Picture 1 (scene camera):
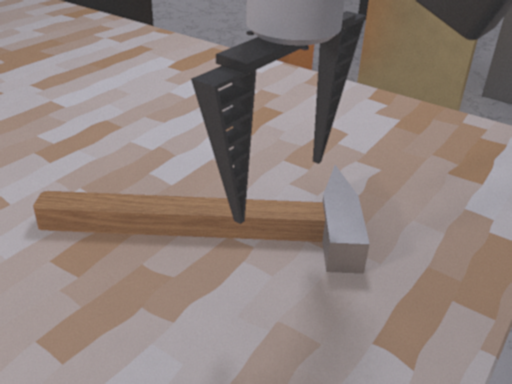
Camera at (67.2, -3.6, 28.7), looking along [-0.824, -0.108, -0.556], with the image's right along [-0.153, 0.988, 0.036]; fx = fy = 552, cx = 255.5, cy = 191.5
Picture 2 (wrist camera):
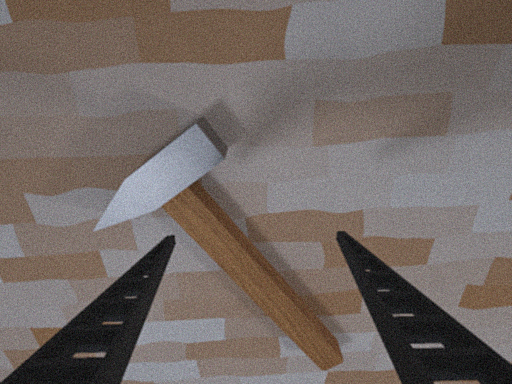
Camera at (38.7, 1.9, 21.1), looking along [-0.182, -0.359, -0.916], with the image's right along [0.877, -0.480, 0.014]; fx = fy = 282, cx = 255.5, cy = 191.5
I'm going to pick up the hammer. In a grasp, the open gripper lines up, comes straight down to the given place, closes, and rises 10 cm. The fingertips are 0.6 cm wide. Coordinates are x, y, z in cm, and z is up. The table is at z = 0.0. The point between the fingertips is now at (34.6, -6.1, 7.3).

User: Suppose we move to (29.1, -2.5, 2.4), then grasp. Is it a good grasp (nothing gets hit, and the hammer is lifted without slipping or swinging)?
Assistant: No.

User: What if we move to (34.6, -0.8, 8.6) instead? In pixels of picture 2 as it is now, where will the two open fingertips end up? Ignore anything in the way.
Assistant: (103, 172) and (302, 167)

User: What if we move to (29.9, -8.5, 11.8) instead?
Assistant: (102, 366) and (291, 361)

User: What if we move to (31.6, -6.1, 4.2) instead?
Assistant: (150, 232) and (283, 228)
